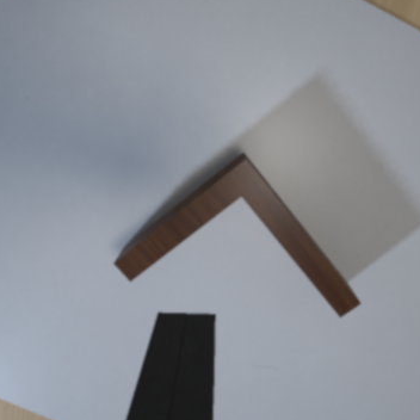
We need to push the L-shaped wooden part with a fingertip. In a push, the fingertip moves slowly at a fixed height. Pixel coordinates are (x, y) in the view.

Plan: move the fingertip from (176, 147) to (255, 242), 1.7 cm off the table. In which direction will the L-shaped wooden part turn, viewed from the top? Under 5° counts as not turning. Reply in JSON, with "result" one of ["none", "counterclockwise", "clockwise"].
{"result": "none"}
